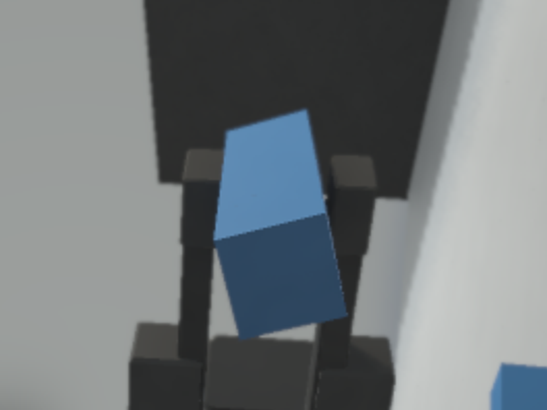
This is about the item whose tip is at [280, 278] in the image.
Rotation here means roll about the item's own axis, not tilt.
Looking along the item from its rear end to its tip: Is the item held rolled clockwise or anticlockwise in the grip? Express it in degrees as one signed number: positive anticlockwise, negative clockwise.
-18
